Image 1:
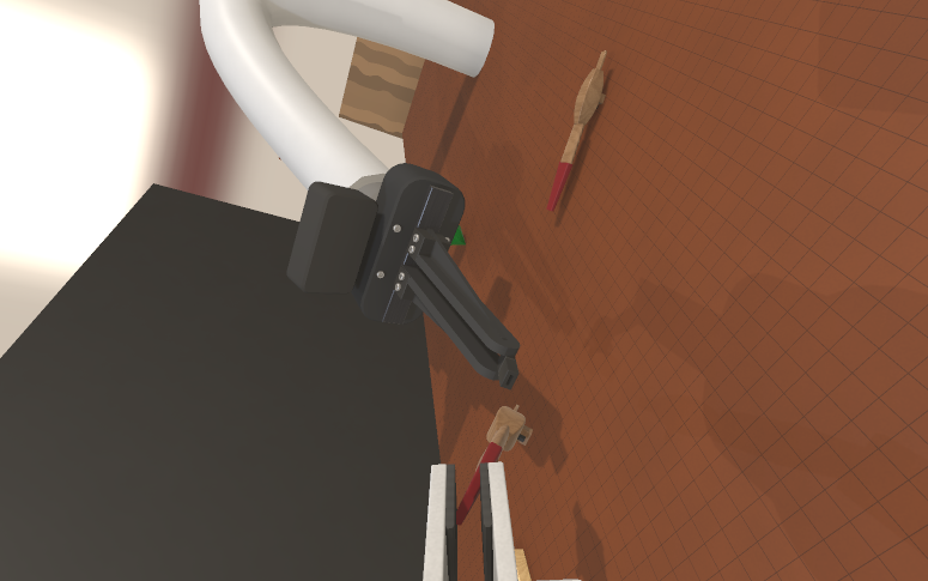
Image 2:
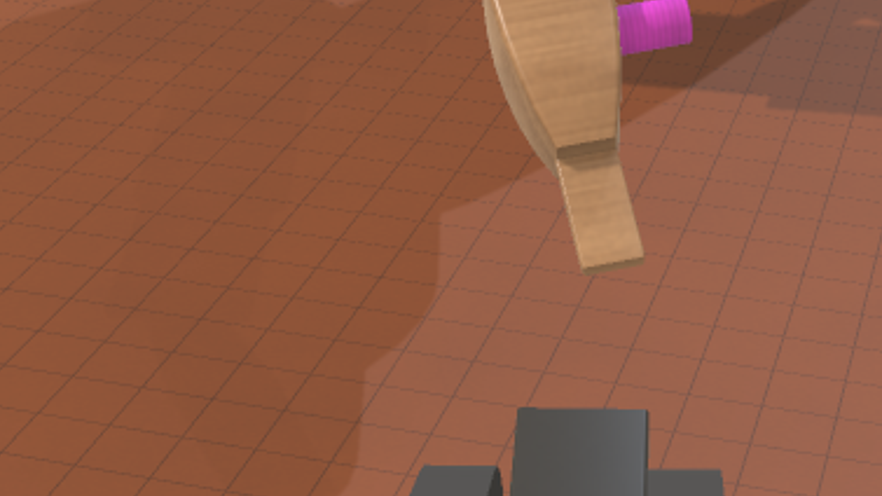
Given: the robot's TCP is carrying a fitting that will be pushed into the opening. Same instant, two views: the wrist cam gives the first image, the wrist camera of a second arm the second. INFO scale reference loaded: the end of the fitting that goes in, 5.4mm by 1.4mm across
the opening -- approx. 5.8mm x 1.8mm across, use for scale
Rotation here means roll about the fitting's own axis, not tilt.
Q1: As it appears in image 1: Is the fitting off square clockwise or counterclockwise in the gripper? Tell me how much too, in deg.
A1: Clockwise, 28°

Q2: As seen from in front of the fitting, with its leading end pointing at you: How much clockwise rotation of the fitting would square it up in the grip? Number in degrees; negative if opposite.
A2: 28

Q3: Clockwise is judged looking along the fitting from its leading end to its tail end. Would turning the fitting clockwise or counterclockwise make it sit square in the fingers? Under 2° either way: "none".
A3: Clockwise
